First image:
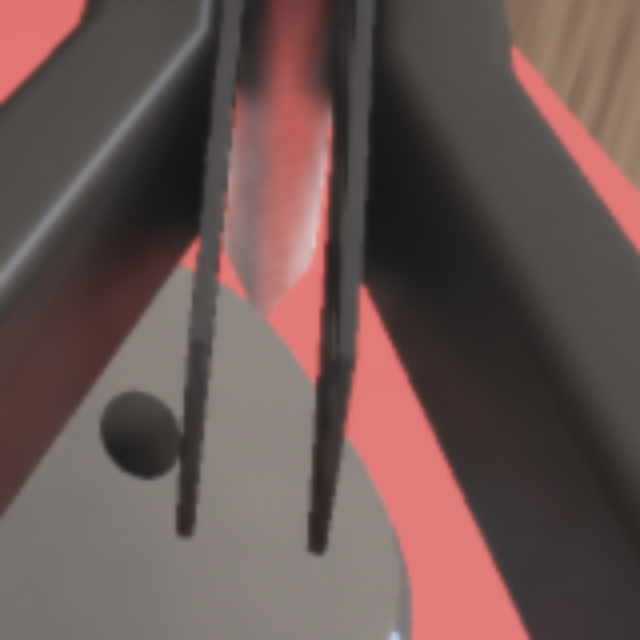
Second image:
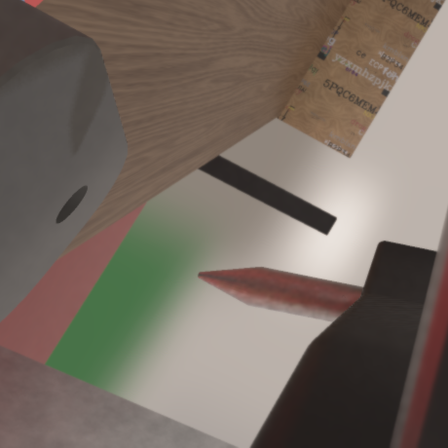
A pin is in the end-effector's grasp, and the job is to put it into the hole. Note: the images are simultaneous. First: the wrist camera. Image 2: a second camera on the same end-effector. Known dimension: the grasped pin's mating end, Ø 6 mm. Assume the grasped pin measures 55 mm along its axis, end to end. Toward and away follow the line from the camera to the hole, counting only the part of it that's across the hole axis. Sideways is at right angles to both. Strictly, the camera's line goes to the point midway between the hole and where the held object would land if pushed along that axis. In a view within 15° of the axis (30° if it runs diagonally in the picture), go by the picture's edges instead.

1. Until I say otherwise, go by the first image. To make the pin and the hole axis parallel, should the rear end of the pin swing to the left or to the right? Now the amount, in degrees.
16° right
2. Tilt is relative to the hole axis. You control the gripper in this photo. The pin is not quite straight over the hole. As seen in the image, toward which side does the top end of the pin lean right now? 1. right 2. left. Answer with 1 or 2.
2
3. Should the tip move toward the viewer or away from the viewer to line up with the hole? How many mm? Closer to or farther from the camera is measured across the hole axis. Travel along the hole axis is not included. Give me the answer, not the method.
0.8 mm away
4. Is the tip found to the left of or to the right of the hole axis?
right
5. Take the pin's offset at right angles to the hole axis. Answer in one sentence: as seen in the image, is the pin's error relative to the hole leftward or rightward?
Its error is rightward.
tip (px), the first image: (261, 312)
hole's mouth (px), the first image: (141, 434)
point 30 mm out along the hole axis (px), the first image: (304, 235)
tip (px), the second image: (198, 274)
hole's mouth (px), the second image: (72, 204)
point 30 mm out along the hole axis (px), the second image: (249, 290)
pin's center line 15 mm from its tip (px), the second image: (292, 293)
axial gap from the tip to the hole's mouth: 21.9 mm
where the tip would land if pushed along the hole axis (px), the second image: (65, 210)
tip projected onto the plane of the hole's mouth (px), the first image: (145, 452)
